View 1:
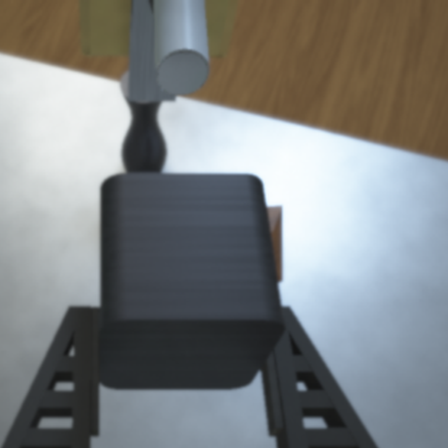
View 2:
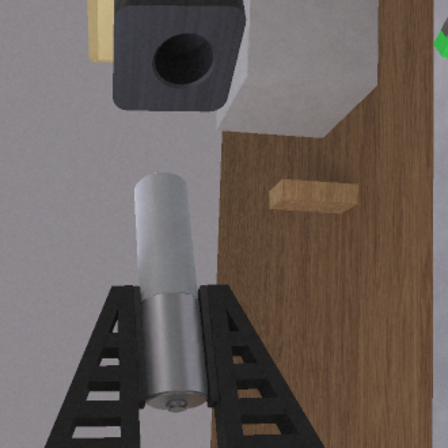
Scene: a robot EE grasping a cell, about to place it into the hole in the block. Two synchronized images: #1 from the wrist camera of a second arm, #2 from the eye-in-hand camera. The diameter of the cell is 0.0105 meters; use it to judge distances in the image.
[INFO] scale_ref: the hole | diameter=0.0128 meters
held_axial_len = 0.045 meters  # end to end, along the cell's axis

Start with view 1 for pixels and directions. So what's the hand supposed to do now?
Swing the cell's tail end 2.3° toward the viewer, pivoting on its leading end. Move the cell 0.004 m to the left and 0.005 m away from the viewer. Then slide it straight in.
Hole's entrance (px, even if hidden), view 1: x=171, y=232
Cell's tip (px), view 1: x=182, y=74
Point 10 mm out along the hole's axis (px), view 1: x=168, y=188
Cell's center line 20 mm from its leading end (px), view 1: x=179, y=9
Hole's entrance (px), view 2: x=184, y=62
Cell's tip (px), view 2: x=160, y=188
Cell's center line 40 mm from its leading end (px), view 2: x=174, y=379
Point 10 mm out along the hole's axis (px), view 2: x=186, y=94
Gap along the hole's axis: 0.033 m
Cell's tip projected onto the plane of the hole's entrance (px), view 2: x=156, y=74
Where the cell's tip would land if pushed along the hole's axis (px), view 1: x=193, y=212
